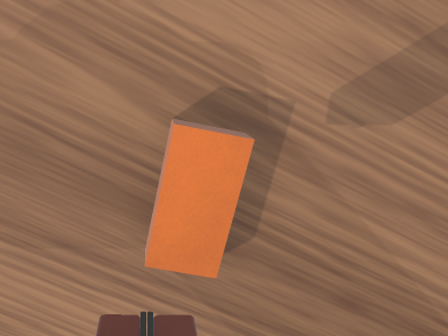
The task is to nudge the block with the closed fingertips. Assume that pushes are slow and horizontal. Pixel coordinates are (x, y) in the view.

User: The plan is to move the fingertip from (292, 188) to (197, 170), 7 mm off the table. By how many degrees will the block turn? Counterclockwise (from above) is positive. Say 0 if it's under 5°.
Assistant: 43
